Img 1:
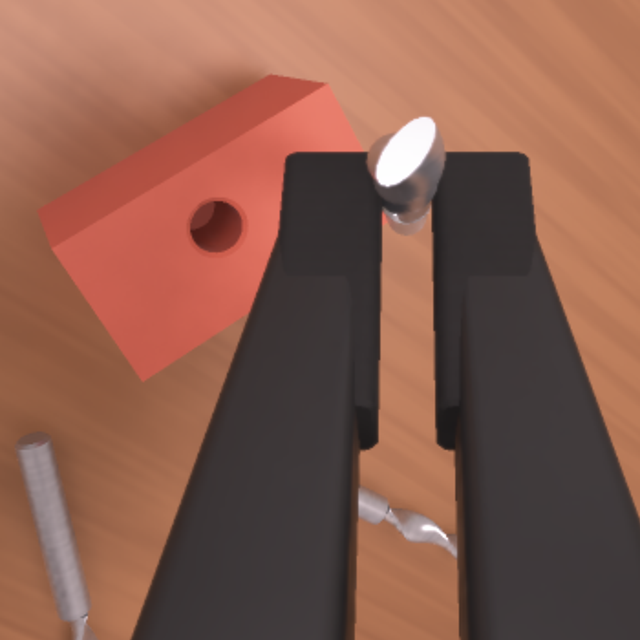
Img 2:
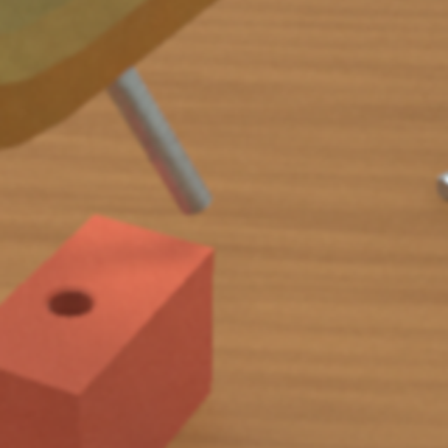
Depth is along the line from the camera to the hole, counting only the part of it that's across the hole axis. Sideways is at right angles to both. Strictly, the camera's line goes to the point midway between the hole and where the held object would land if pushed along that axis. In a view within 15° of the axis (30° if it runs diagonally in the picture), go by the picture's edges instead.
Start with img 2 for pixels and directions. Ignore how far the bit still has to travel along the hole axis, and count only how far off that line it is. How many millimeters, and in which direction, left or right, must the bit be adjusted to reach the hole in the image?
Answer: 24 mm, left
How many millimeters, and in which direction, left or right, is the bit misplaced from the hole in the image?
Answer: 24 mm, right
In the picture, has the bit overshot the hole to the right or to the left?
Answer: It has overshot to the right.
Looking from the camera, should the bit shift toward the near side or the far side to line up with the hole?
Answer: Near side
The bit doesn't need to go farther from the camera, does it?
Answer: No, it doesn't.
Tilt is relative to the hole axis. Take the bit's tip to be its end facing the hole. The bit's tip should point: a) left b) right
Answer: a
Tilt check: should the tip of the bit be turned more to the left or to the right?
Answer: left
